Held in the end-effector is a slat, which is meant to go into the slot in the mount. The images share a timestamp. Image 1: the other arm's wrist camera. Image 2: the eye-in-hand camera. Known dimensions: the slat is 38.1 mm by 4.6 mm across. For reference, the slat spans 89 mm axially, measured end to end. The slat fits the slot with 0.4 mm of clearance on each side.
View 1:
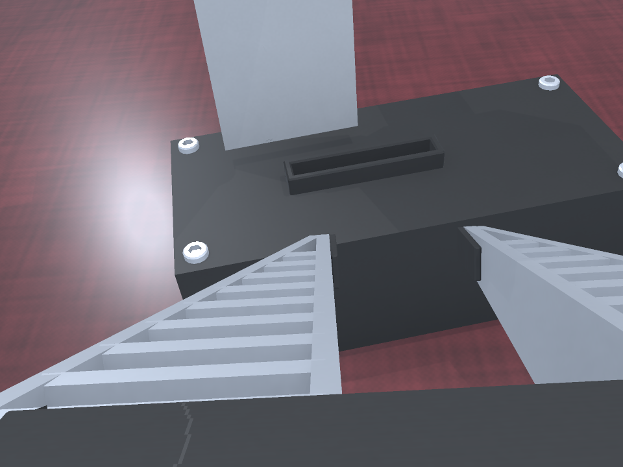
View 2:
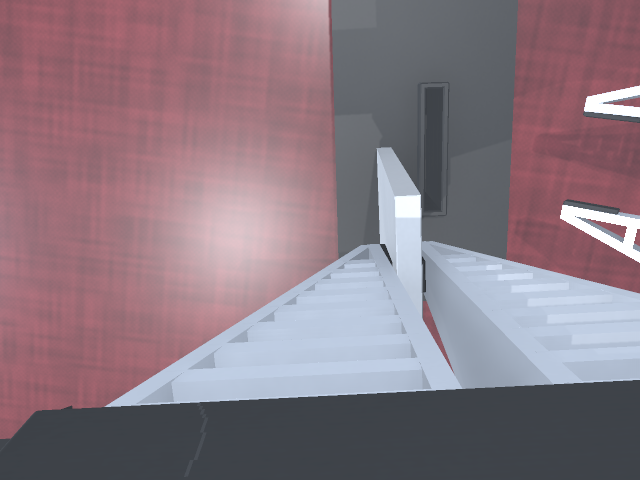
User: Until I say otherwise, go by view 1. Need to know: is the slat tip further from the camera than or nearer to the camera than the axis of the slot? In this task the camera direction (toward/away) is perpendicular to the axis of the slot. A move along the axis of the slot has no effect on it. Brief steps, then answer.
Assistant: Tip at [290, 134], slot at [363, 155]
Gap along the axis ≈ 0.3 mm
Pushed straight in, it lands at [291, 135]
Its miss has a component of 26.7 px further from the camera
Scale that way ≈ 2.1 px/mm
Offset = 26.7 / 2.1 = 12.7 mm
=> Further
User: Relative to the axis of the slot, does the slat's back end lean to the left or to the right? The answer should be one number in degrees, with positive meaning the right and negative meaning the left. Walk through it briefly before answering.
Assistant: Tip at [290, 134]
30 mm back along its center line: [278, 34]
If it were straight, that would be at [278, 35]
The difference has a component of 0.2 px to the left
At about 3.95 px/mm, that's 0.2 / 3.95 = 0.1 mm
Its back end leans asin(0.1 / 30) = 0° that way
=> 0
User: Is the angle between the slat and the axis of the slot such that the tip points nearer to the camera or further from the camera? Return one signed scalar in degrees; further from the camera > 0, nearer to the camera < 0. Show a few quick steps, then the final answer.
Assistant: If it were straight, the slat would be seen about 56° from end-on
It's seen about 58° from end-on
Its back end leans 58 - 56 = 2° further from the camera, so its tip points nearer to the camera
=> -2
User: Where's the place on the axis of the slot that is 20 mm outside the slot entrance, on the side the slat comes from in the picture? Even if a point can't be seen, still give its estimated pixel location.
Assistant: [361, 90]
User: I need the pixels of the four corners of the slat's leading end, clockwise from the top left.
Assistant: [223, 142], [353, 118], [357, 126], [225, 151]
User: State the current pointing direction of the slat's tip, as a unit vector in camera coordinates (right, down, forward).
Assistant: [0.08, 0.75, 0.65]
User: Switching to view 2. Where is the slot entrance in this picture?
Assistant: [433, 151]
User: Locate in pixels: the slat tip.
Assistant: [385, 206]
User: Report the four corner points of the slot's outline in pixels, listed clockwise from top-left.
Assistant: [426, 88], [443, 88], [441, 210], [424, 211]
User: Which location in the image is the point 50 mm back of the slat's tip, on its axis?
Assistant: [395, 244]
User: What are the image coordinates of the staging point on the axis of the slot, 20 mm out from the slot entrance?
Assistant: [444, 158]
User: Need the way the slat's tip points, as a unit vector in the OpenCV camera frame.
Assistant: [0.06, -0.25, 0.97]
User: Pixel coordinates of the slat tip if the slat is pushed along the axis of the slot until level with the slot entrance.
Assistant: [385, 205]
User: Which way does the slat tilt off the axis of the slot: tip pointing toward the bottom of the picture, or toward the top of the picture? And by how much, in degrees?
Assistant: 0 deg
